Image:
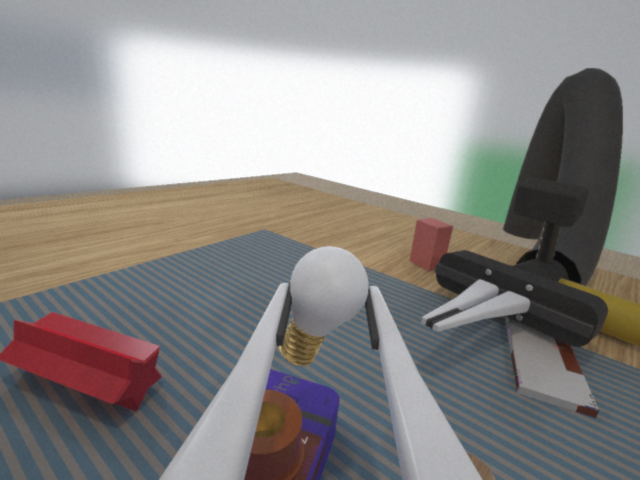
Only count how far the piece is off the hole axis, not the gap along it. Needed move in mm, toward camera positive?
18 mm
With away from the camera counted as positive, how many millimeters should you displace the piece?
-18 mm
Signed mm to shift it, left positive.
12 mm
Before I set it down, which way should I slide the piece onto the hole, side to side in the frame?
Left
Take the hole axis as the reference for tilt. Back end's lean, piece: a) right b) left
a
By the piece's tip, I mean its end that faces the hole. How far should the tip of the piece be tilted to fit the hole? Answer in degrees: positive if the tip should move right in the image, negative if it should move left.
+19°
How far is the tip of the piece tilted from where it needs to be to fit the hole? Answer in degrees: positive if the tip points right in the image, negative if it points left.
-19°
